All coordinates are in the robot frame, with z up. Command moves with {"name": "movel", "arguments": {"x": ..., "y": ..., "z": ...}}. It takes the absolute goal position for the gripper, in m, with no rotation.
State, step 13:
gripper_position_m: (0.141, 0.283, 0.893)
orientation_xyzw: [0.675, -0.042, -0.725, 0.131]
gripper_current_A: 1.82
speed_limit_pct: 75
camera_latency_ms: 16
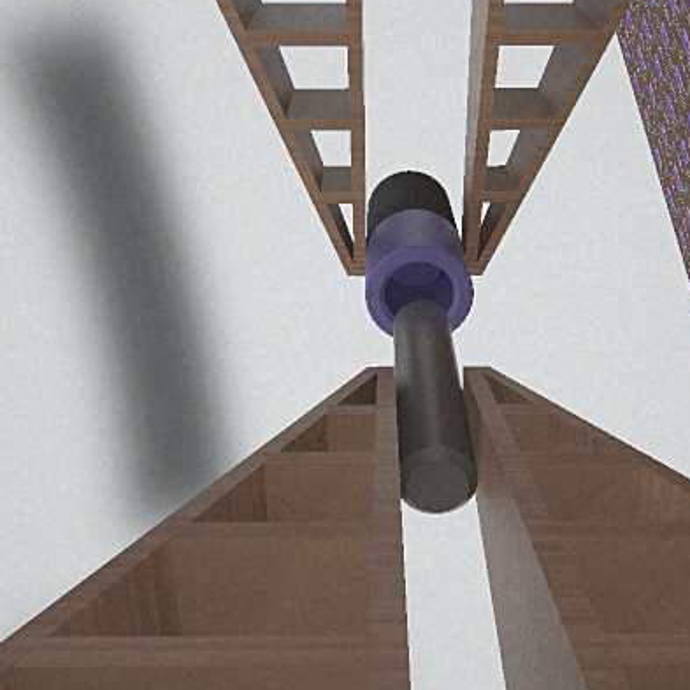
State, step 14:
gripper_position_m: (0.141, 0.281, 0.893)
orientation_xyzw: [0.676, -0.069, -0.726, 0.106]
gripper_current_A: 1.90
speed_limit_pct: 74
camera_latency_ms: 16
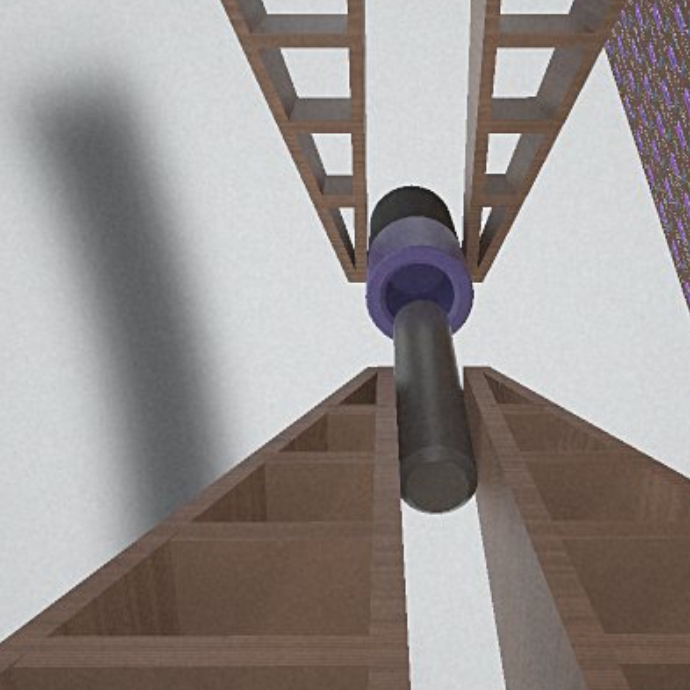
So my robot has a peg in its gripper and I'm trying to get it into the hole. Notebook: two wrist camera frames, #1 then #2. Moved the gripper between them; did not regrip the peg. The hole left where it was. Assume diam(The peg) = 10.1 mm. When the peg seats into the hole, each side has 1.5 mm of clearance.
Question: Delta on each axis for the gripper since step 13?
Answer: (0.000, -0.002, 0.000)
